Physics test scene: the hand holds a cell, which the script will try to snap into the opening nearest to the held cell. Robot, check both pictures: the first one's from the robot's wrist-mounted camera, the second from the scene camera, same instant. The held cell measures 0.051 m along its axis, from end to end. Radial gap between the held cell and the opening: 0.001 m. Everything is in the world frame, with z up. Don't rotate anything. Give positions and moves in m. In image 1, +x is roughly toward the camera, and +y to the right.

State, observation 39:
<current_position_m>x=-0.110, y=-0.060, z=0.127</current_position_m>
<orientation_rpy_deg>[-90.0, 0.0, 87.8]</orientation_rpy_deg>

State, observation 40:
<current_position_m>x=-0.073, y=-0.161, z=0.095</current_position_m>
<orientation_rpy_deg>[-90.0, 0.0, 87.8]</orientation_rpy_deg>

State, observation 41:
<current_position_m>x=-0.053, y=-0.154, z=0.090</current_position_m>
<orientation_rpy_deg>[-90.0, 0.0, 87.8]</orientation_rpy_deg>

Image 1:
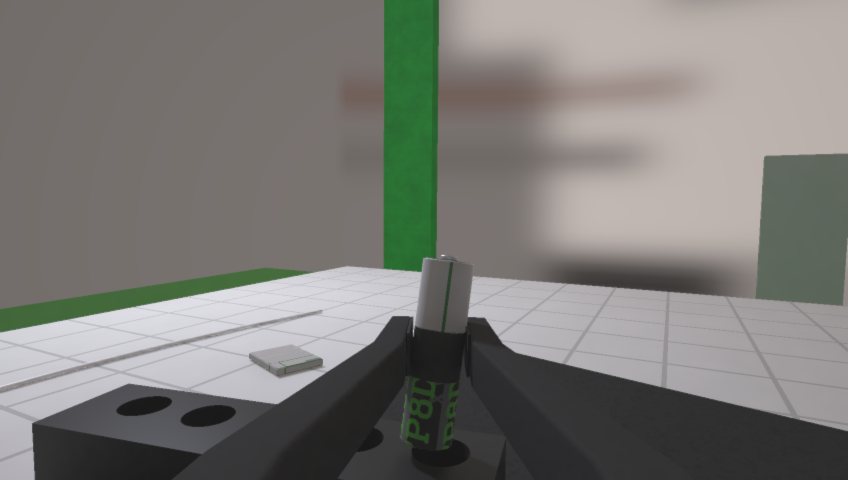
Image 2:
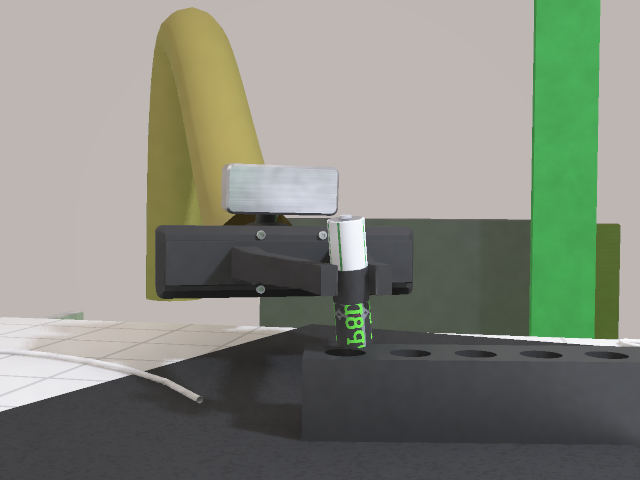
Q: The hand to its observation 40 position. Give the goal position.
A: x=-0.073, y=-0.161, z=0.095

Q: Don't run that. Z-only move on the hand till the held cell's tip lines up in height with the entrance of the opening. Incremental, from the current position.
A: x=0.000, y=0.000, z=-0.003
